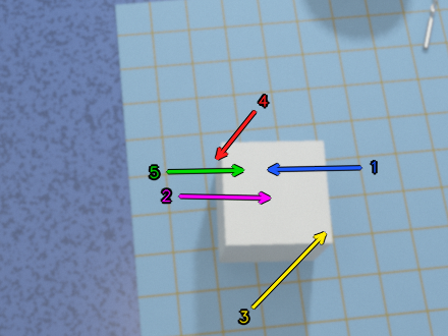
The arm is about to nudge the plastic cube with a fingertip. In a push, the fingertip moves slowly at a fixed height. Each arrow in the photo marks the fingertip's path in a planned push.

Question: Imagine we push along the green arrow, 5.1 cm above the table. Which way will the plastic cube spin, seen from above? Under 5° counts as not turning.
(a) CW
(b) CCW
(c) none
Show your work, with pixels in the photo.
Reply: The push goes from [168, 171] to [241, 170].
In the photo, it goes mostly right.
The center of mass is at [269, 203]. Projected to the push's height, it's at [273, 196].
The push's line passes above the center of mass.
Pushing right, above the center of mass, turns it clockwise.
Answer: a
